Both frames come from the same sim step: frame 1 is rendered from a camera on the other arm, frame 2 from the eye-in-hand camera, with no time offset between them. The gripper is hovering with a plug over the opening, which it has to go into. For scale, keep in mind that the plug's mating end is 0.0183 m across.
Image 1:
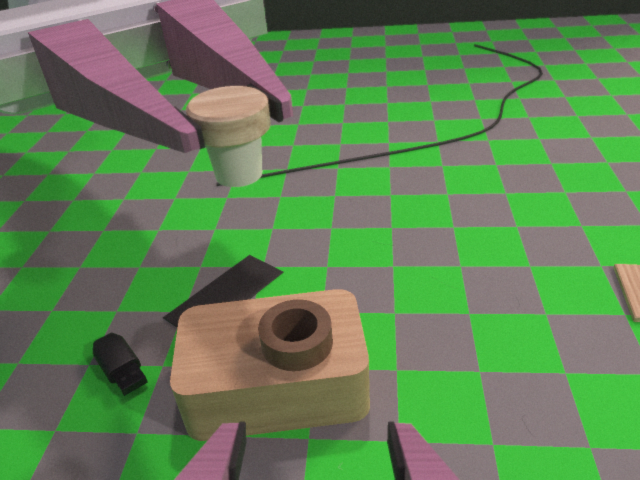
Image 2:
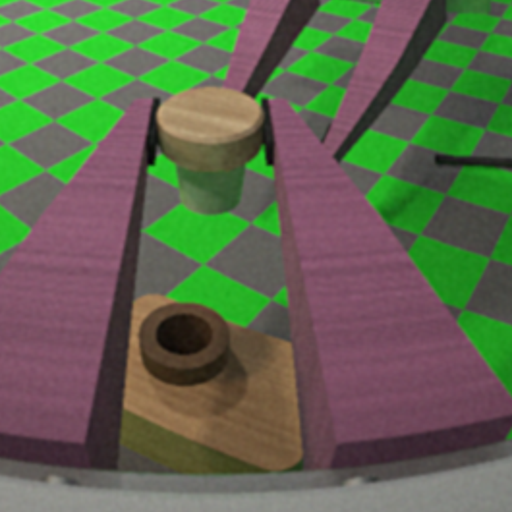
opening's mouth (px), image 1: (294, 324)
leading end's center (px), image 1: (239, 174)
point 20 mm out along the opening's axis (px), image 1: (289, 288)
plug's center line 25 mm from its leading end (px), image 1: (227, 105)
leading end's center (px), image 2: (210, 196)
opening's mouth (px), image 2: (183, 333)
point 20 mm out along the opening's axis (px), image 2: (182, 296)
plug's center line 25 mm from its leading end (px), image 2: (210, 116)
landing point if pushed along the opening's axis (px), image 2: (210, 354)
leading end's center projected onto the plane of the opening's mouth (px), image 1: (265, 321)

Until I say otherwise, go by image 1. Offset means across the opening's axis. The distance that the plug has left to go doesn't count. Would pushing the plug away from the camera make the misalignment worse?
Yes

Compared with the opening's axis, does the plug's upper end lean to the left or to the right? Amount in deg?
0°

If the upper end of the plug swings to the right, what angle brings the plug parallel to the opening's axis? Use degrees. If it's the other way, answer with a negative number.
0

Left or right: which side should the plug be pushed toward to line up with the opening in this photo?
right

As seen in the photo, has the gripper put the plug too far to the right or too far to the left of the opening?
It has put it too far to the left.
